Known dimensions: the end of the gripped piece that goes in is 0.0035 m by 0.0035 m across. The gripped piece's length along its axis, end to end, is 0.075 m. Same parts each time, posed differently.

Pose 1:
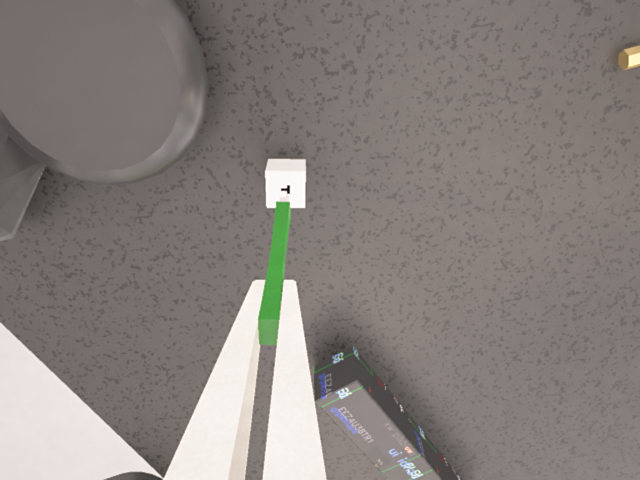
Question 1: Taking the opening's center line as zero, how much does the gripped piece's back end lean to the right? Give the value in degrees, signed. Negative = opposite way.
0.0
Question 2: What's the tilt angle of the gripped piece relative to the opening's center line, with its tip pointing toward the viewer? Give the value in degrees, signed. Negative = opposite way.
0.0
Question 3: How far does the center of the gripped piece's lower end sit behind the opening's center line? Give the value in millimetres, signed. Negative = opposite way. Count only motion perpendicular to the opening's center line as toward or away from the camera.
0
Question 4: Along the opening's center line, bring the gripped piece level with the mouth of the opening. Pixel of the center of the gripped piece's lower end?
[285, 189]
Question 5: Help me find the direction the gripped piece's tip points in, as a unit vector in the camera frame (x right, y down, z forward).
[-0.02, -0.47, 0.88]

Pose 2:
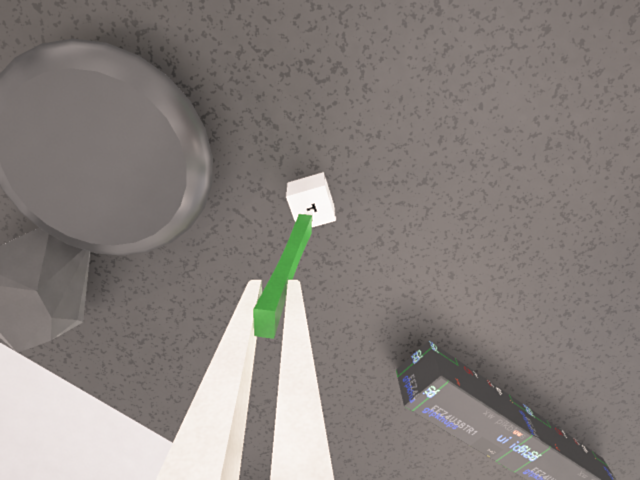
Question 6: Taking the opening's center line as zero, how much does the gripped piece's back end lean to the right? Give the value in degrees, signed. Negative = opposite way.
-7.6
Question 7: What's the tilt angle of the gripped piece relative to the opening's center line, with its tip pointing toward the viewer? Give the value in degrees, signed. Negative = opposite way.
-6.1
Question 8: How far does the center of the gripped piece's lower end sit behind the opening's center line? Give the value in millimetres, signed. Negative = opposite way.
1
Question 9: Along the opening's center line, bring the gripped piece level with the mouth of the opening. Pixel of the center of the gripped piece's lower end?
[309, 211]
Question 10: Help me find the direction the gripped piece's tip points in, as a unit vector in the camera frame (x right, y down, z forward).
[0.11, -0.37, 0.92]

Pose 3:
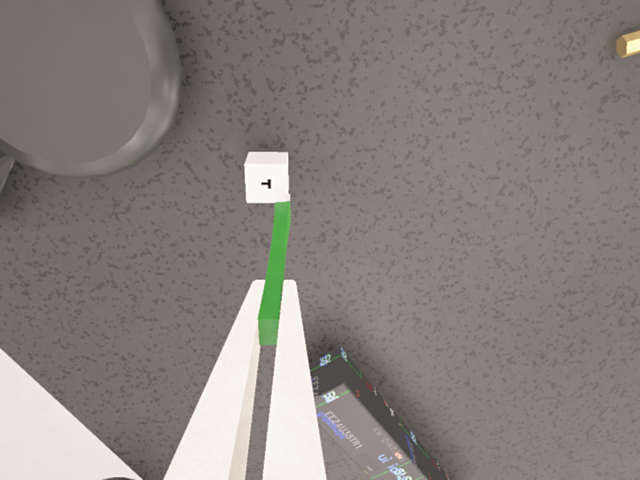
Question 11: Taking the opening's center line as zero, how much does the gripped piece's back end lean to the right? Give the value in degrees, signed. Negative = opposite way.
0.0
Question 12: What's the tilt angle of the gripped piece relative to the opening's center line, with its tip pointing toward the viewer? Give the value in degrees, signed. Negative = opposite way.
0.0
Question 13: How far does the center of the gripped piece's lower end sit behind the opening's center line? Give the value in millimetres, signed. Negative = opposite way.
4
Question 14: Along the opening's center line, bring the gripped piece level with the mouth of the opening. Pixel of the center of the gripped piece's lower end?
[284, 197]
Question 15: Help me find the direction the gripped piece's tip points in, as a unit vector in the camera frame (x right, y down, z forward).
[-0.02, -0.47, 0.88]

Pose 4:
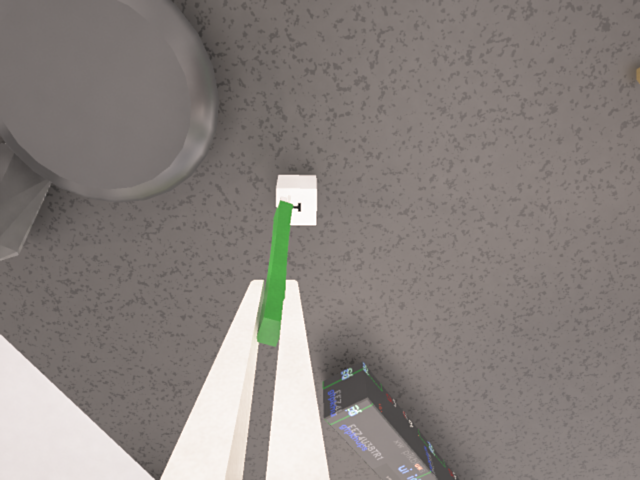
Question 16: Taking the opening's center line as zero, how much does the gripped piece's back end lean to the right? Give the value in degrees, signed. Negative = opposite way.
0.0
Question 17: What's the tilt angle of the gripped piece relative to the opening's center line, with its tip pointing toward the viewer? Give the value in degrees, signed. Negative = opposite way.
0.0
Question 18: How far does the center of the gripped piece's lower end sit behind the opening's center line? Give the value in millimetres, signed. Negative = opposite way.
-4
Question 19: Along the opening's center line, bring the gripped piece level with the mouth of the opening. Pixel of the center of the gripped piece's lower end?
[285, 196]
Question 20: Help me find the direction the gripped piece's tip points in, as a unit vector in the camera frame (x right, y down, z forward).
[-0.02, -0.47, 0.88]

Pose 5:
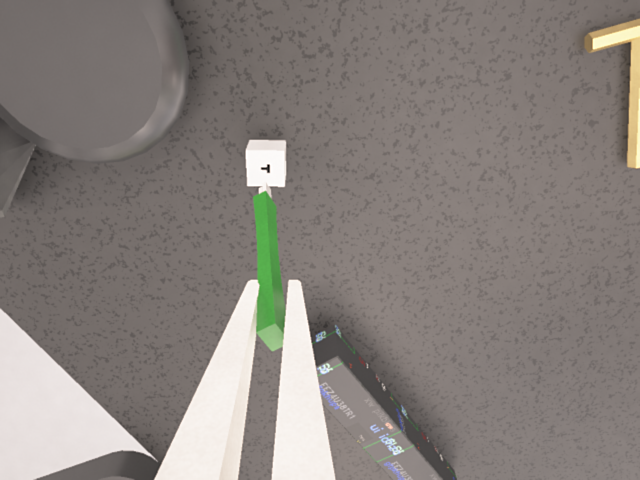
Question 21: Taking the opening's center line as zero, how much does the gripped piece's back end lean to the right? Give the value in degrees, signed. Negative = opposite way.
7.2
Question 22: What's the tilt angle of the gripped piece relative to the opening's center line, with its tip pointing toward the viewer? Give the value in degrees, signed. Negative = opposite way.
3.0
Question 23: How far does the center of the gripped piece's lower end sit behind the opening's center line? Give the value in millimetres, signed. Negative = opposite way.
0
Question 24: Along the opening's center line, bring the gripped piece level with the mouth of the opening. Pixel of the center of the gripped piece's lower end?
[268, 168]
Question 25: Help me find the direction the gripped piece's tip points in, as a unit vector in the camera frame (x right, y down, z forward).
[-0.13, -0.54, 0.83]

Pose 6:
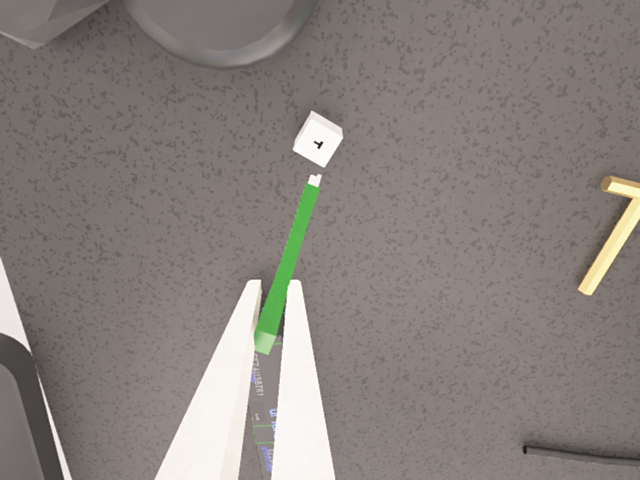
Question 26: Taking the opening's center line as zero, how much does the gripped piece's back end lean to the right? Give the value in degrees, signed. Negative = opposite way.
-8.0
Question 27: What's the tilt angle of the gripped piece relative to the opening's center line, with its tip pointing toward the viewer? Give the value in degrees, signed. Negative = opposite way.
9.2
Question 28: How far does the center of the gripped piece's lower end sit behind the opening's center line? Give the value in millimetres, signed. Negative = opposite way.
3
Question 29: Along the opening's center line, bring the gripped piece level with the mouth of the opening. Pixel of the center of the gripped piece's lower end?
[316, 150]
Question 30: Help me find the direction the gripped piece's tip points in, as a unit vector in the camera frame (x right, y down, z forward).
[0.15, -0.60, 0.79]

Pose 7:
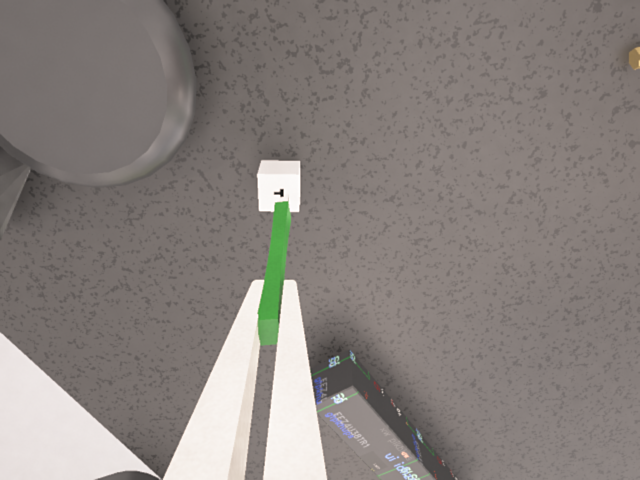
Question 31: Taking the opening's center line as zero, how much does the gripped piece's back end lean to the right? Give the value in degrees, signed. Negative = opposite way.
0.4
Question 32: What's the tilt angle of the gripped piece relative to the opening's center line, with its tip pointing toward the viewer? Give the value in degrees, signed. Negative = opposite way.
-1.6
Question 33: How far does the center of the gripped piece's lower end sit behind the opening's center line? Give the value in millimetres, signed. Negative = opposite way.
1
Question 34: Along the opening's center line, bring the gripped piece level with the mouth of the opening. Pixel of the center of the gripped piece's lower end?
[284, 196]
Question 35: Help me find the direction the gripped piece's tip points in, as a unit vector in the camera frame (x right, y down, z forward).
[-0.02, -0.47, 0.88]

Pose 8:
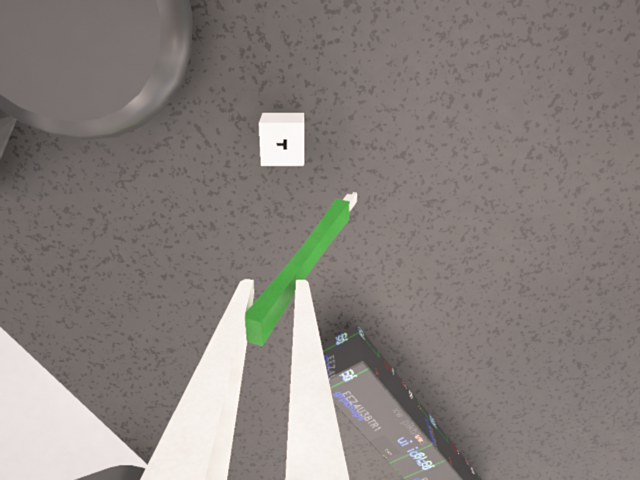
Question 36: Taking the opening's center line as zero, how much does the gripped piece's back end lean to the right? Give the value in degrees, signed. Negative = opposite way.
-22.0
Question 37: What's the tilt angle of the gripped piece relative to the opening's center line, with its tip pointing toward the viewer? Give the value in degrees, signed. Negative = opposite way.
1.7
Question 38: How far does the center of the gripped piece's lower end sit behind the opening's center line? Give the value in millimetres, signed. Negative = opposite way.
19
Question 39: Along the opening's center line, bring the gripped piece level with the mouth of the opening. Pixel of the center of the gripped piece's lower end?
[351, 194]
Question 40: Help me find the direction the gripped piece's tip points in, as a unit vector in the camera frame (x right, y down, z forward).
[0.35, -0.48, 0.80]
